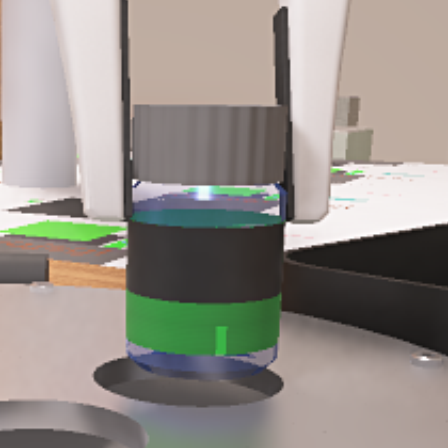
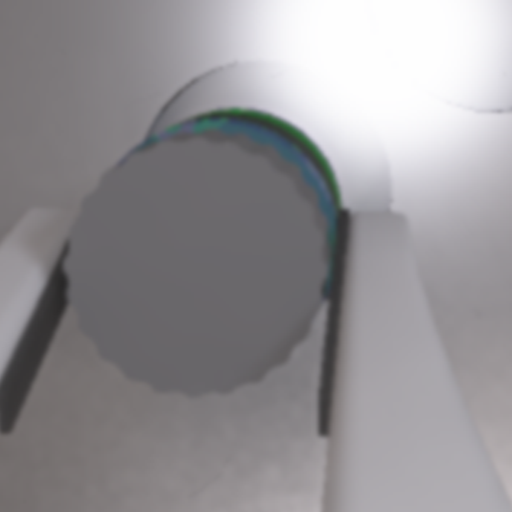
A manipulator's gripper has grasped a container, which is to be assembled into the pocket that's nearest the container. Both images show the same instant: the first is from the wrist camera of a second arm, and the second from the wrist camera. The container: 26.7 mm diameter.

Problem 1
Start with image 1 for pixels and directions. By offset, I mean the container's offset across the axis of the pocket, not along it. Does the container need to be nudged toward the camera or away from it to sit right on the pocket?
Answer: Toward it
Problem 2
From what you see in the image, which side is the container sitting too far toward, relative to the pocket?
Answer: The right
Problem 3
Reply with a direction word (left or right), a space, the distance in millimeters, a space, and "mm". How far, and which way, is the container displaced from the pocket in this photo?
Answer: right 2.1 mm
